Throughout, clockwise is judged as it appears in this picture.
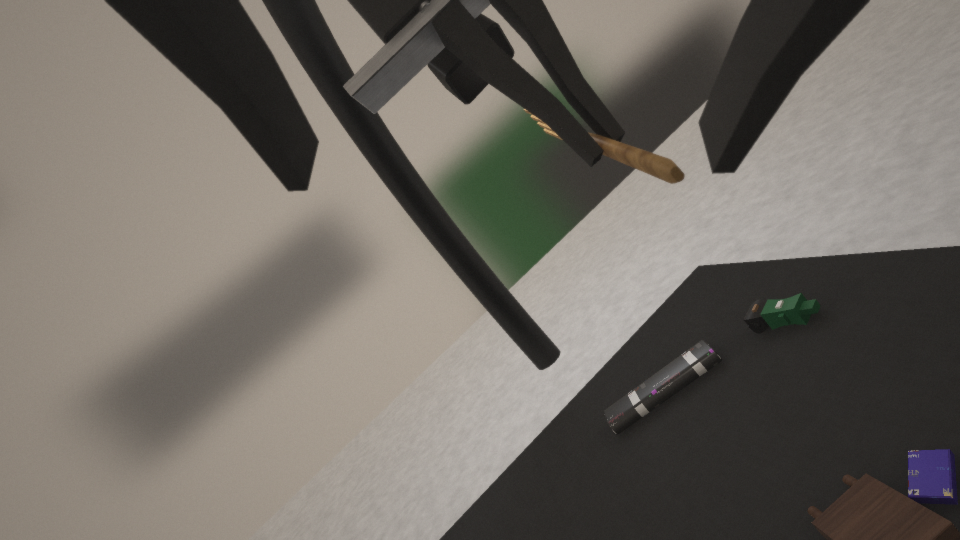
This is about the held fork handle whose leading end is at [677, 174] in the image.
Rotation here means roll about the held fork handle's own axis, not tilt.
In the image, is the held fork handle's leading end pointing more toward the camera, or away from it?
toward
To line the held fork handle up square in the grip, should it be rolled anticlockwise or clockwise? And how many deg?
7 degrees clockwise
